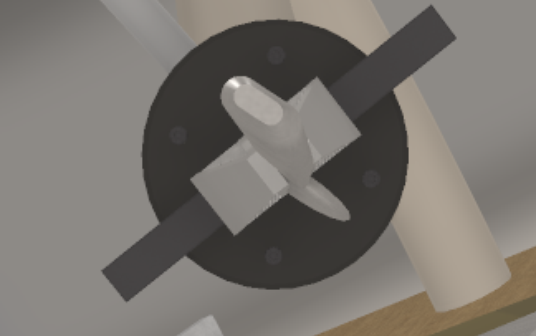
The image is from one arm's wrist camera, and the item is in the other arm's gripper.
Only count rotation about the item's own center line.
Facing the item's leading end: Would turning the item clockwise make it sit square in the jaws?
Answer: Yes
